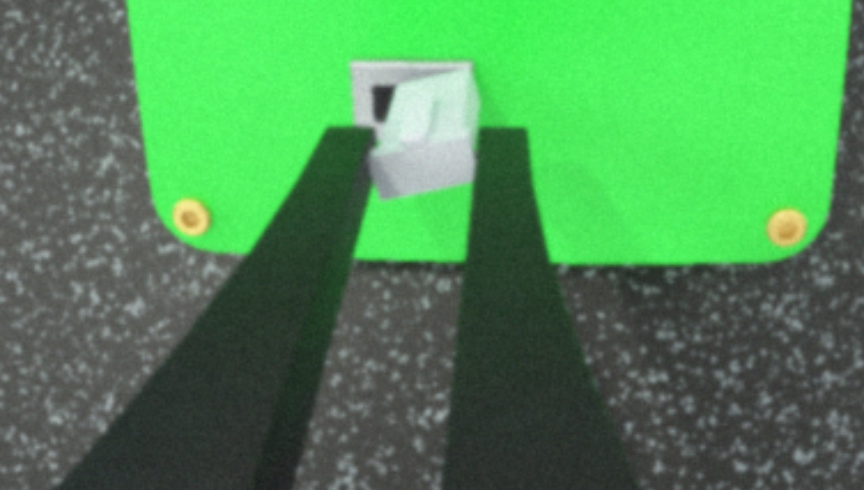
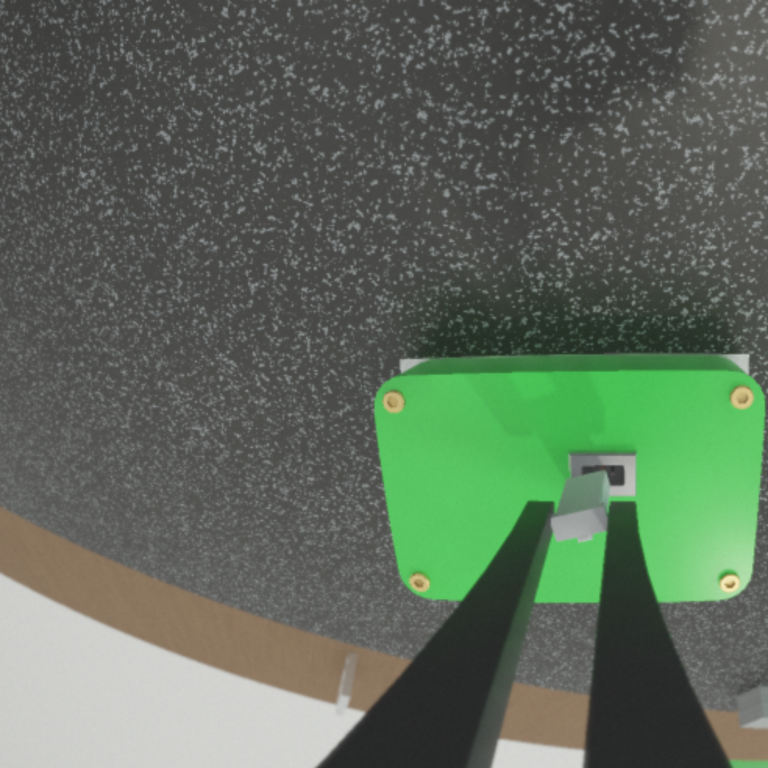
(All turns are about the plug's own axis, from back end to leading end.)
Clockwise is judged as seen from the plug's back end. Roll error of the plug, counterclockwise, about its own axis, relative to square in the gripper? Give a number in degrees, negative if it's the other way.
13.9
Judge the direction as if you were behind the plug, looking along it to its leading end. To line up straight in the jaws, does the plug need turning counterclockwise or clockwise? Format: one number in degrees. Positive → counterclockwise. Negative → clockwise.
-13.9
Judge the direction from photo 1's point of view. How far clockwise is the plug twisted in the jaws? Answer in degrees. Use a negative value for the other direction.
-13.9
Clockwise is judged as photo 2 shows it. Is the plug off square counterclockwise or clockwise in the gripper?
counterclockwise
